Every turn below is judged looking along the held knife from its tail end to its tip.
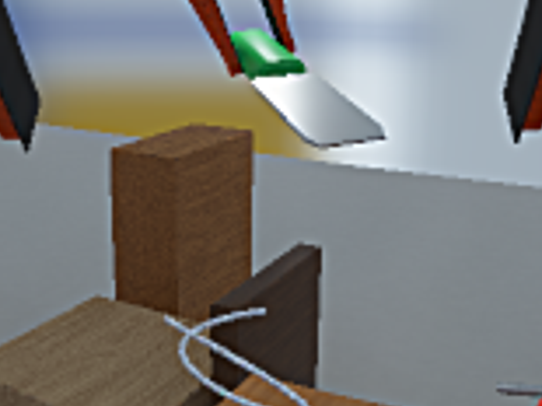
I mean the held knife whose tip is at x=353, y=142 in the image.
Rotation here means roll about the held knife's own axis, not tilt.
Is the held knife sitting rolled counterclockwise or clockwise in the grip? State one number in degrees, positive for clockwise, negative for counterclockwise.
-15.2
